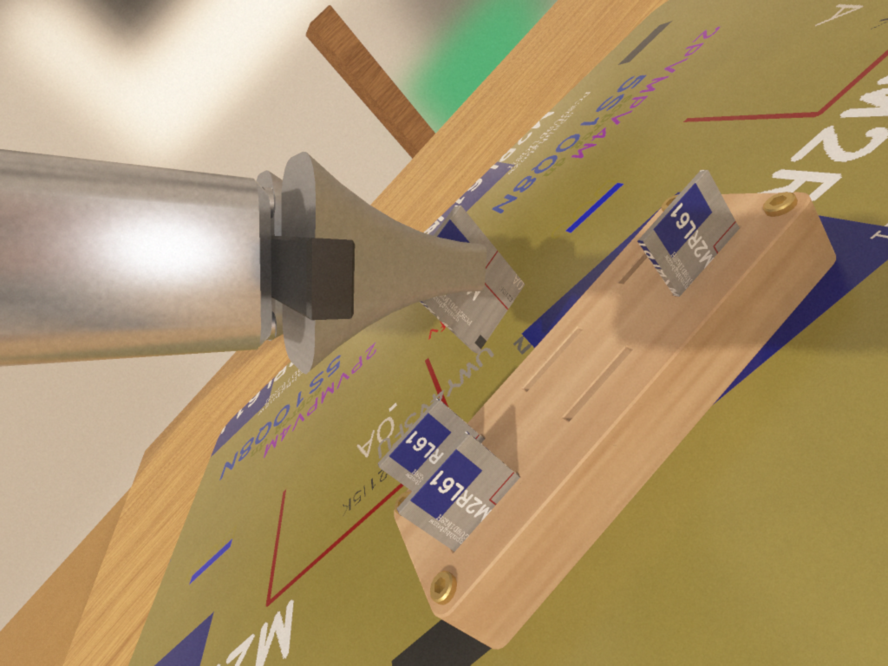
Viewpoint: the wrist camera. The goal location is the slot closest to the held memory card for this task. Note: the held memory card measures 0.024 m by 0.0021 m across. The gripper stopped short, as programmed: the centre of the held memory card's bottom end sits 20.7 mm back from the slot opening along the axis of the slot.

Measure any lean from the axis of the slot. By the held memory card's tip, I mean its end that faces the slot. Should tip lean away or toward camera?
toward
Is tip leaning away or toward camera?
away
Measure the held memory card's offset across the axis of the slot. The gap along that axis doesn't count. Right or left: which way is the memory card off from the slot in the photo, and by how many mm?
Left, 3.1 mm
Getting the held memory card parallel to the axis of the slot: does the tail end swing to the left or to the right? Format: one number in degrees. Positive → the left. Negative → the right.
0
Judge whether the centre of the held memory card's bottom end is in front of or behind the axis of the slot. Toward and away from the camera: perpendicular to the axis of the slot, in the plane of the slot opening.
Behind
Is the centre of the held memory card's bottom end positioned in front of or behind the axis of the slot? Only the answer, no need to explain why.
Behind
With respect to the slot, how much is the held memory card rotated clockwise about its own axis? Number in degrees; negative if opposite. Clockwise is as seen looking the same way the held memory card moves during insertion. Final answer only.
-10
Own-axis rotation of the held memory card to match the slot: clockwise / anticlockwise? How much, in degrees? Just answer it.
Clockwise, 10°
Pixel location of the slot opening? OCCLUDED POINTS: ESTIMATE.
(552, 358)
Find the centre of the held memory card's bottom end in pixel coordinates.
(499, 318)
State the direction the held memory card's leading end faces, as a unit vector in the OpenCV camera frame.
[0.59, 0.55, 0.60]
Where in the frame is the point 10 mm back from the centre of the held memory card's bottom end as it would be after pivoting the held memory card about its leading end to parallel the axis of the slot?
(477, 294)
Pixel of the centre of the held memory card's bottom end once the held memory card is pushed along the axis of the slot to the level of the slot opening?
(541, 363)
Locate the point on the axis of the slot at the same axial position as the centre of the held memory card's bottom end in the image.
(510, 312)
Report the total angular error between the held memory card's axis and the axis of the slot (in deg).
12°
